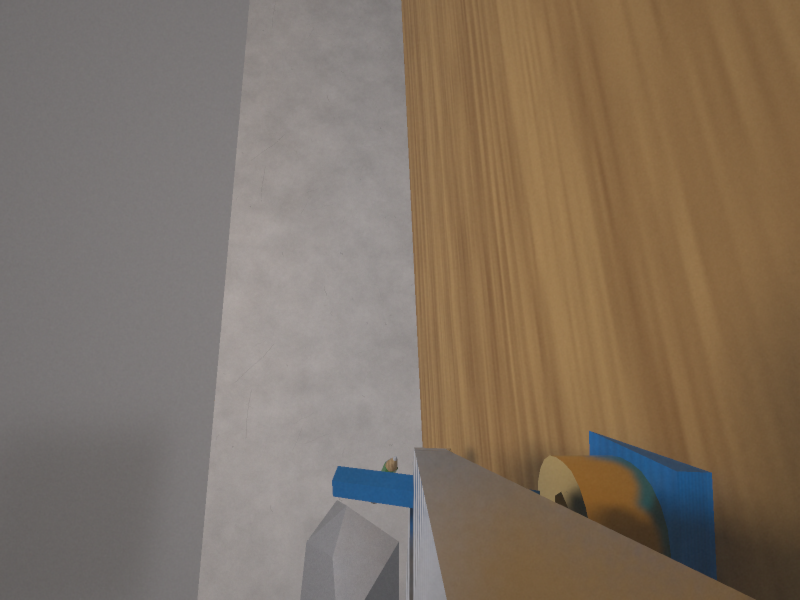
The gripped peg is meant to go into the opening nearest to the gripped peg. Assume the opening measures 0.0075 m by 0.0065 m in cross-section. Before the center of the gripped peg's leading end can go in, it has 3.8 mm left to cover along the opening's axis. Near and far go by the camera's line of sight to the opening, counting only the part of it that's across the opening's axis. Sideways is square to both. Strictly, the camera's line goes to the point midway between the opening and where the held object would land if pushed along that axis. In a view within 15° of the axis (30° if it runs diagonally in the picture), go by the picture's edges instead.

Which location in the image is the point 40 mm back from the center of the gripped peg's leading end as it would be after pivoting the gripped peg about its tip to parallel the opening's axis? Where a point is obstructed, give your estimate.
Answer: [331, 509]
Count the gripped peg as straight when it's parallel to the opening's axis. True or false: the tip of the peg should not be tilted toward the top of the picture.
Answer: False
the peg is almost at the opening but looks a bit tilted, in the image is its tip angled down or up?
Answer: its tip is angled down.
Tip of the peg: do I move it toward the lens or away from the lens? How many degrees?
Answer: Away from the lens, 19°
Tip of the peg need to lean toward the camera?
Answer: No
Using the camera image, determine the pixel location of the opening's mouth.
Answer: [561, 511]
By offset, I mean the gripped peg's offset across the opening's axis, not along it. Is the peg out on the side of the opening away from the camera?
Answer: Yes
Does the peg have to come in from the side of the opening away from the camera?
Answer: Yes
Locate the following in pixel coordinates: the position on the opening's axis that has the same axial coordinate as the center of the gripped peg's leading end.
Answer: [541, 511]
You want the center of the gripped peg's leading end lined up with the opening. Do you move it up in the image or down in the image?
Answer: Down
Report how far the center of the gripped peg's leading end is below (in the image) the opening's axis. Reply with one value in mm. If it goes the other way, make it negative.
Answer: -0.6
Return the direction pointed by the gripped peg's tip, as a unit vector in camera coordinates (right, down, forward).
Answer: [0.95, -0.01, -0.32]
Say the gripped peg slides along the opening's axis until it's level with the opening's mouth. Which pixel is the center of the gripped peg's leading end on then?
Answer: [559, 508]
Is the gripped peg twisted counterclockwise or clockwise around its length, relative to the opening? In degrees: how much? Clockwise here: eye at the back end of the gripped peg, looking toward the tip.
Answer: Clockwise, 11°
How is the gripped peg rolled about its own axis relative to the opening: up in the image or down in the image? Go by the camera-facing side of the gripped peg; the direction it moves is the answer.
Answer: Down
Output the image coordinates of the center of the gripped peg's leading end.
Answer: [539, 508]
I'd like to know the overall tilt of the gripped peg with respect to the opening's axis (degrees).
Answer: 20°
